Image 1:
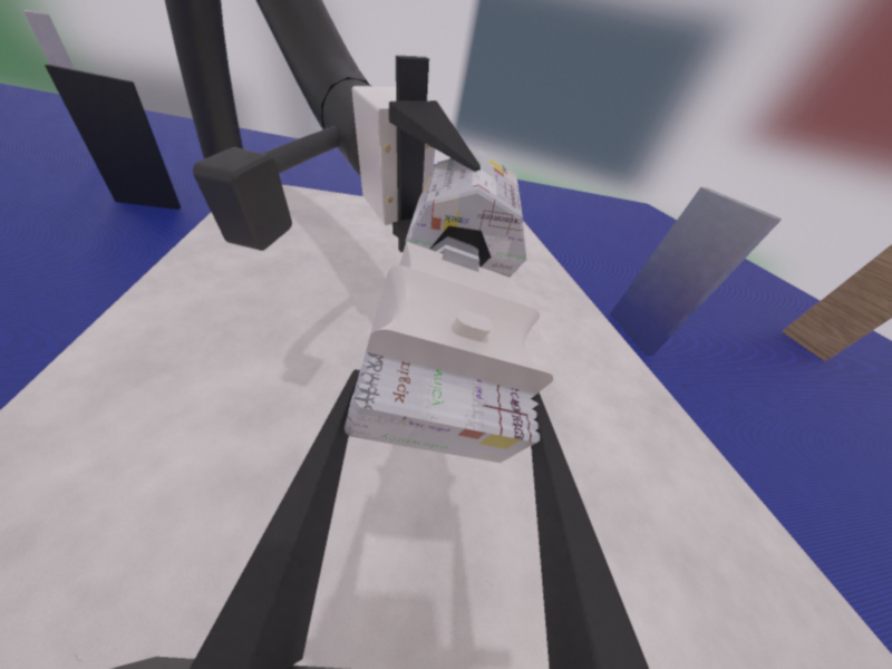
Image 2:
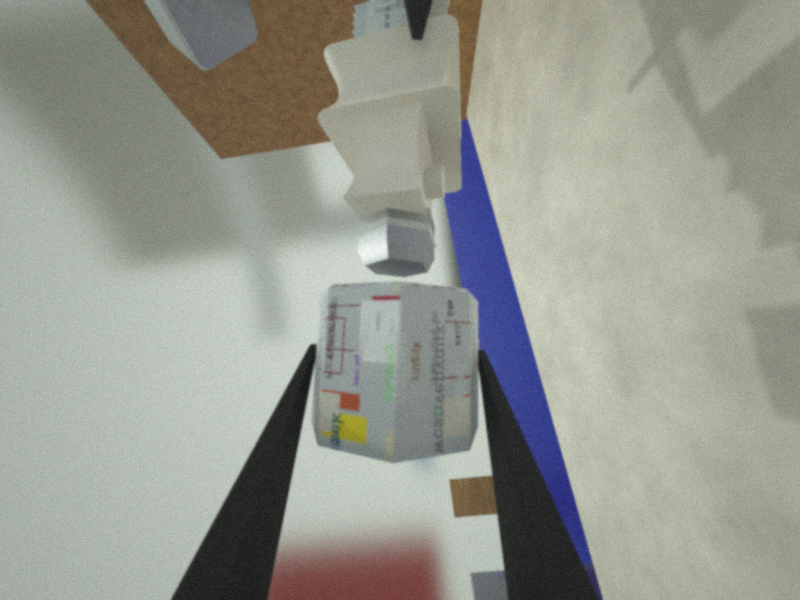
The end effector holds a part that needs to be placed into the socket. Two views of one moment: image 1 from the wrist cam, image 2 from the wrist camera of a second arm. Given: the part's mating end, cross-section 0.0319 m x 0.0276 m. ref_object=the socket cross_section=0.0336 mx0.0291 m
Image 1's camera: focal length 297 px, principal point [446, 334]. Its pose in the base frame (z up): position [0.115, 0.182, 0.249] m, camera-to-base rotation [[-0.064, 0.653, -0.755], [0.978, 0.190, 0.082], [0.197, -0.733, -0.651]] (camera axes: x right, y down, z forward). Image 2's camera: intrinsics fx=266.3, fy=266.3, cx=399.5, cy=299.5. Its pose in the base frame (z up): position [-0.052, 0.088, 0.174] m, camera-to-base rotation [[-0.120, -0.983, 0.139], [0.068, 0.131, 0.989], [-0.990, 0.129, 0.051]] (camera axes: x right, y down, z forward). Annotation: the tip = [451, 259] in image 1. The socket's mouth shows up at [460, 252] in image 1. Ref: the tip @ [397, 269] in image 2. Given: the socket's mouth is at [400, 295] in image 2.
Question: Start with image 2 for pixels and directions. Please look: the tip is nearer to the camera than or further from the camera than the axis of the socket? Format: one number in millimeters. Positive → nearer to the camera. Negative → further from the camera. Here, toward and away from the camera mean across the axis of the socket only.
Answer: 4.3
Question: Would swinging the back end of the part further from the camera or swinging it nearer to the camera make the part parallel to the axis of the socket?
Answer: nearer
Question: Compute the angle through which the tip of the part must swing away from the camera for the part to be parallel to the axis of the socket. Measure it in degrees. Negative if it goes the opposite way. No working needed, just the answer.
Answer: 3
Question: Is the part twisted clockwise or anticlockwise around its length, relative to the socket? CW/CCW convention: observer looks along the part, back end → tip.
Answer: clockwise
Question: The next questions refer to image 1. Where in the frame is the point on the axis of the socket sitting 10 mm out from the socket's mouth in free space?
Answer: [459, 263]
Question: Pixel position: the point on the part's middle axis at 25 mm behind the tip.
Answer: [450, 292]
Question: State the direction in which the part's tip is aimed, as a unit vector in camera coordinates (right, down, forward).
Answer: [0.05, -0.76, 0.64]
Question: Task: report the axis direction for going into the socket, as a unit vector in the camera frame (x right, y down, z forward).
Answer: [0.09, -0.76, 0.64]
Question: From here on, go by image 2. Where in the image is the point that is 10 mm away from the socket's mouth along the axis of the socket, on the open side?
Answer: [401, 271]
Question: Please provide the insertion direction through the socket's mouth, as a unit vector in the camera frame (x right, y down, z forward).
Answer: [-0.03, 0.99, -0.13]
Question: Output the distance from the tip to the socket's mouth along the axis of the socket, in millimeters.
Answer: 9.8
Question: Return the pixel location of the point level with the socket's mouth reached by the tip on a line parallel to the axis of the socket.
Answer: [396, 293]
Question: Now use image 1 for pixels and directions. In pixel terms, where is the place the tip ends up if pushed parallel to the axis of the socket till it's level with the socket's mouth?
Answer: [453, 248]
